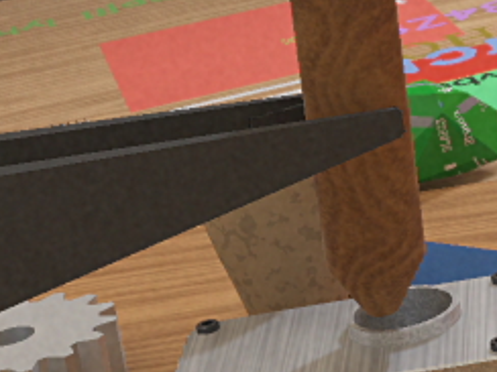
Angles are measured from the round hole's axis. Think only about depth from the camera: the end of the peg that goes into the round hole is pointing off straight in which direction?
Away from the camera
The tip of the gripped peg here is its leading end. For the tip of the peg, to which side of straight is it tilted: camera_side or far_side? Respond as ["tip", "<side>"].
["tip", "far_side"]
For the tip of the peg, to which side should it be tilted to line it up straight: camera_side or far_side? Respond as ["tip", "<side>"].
["tip", "camera_side"]
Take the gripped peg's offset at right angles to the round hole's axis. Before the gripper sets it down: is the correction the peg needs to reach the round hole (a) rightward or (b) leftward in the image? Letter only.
a
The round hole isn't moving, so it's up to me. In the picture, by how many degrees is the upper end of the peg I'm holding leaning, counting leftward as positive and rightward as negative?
-2.4°
